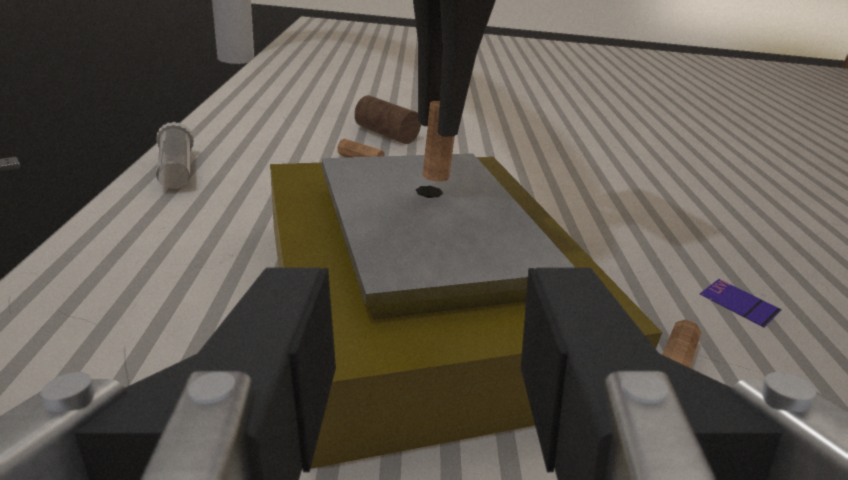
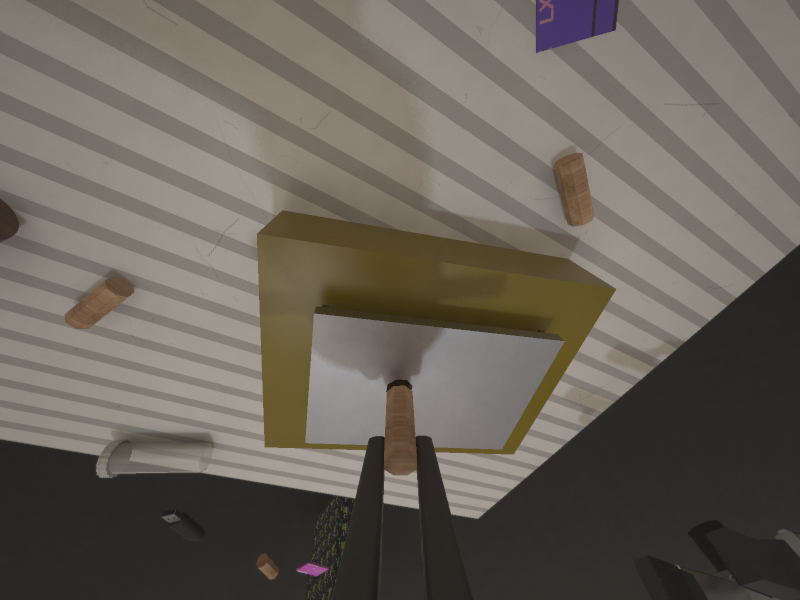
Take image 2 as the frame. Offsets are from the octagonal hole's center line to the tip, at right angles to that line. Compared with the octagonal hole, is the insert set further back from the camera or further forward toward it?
Further forward
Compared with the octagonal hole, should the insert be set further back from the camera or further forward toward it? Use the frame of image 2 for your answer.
Further back
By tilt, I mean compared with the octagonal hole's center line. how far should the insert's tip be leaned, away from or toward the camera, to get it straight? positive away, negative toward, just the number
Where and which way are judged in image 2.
-4°
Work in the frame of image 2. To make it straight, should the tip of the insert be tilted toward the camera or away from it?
The tip should be tilted 4° toward the camera.
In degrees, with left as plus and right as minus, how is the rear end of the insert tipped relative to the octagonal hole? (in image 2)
+5°
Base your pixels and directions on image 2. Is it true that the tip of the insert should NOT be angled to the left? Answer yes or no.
no
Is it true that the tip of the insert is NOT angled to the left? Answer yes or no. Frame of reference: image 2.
yes
